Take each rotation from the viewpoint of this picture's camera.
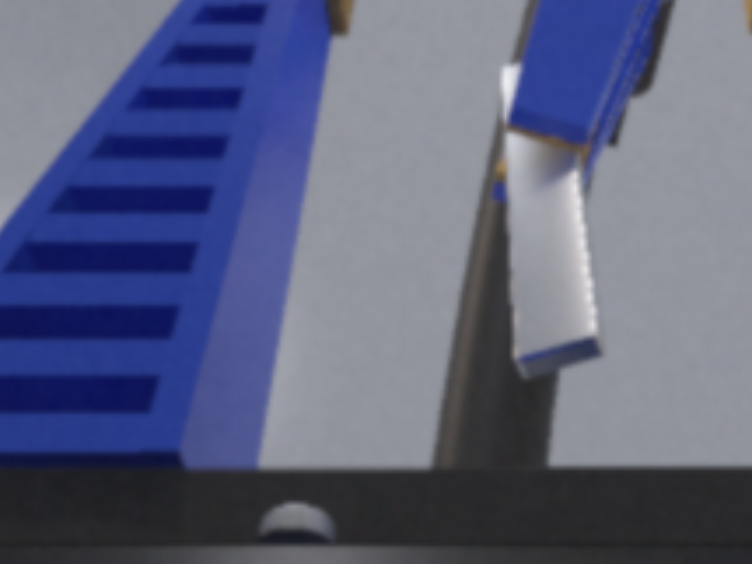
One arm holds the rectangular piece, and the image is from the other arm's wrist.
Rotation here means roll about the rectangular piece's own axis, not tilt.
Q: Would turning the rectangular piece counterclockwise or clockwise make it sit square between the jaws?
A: clockwise
